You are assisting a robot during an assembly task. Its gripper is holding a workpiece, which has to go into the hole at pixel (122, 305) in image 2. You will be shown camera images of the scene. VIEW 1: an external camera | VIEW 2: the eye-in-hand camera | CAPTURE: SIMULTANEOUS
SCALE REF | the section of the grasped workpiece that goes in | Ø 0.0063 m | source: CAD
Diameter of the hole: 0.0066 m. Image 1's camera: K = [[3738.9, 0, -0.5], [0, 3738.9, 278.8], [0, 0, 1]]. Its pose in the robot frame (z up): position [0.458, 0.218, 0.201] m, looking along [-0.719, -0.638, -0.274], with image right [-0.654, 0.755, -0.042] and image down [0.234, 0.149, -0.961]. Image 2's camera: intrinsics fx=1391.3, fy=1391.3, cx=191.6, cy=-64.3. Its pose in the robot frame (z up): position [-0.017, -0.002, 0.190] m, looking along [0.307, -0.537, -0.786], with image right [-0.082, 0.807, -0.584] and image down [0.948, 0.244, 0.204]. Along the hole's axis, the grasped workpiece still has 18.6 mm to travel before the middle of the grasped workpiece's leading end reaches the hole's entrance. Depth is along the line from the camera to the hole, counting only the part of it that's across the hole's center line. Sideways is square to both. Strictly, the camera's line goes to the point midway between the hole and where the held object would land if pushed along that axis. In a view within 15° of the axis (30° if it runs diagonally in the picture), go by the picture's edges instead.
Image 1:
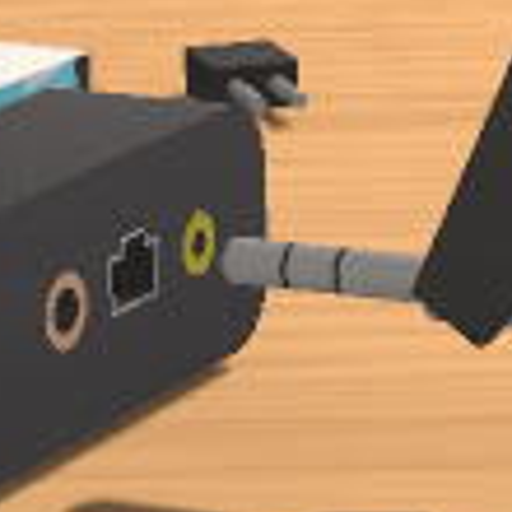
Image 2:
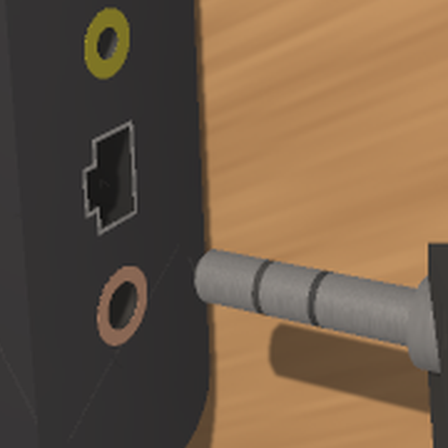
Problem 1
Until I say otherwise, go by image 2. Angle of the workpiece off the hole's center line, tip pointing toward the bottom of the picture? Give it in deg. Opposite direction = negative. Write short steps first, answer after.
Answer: Tip at (204, 274)
30 mm back along its center line: (428, 320)
If it were straight, that would be at (428, 338)
The difference has a component of 17.0 px toward the top of the picture
At about 9.38 px/mm, that's 17.0 / 9.38 = 1.8 mm
Its back end leans asin(1.8 / 30) = 3° that way, so its tip points toward the bottom of the picture
Answer: 3
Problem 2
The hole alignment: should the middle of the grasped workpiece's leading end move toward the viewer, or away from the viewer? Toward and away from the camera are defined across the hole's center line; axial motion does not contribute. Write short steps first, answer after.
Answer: Image 2: tip at (204, 274), hole at (122, 305)
Image 1: tip at (228, 259), hole at (66, 311)
Let g be the gap along the axis, d the offset away from image 2's camera, and s the offset downward in image 2
s ≈ -6.7 mm
In image 2 it looks 8.4 mm out along the axis: 0.82 g + 0.57 d + 0.01 s = 8.4
In image 1 it looks -9.9 mm across the axis (down is positive): 0.97 d - 0.24 s = -9.9
Solving: g = 18.6 mm, d = -11.9 mm
Answer: Away
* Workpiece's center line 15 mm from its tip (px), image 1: (330, 269)
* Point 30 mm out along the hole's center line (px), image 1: (261, 337)
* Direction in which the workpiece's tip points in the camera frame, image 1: [-0.88, -0.10, 0.46]
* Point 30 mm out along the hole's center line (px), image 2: (313, 366)
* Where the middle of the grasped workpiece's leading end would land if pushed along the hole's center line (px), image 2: (87, 240)
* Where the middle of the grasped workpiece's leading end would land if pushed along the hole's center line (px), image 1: (109, 244)
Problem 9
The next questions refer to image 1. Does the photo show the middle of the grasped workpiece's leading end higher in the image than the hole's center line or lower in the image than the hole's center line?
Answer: Higher
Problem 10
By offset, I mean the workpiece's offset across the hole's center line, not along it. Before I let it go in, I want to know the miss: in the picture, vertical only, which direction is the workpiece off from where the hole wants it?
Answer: Up
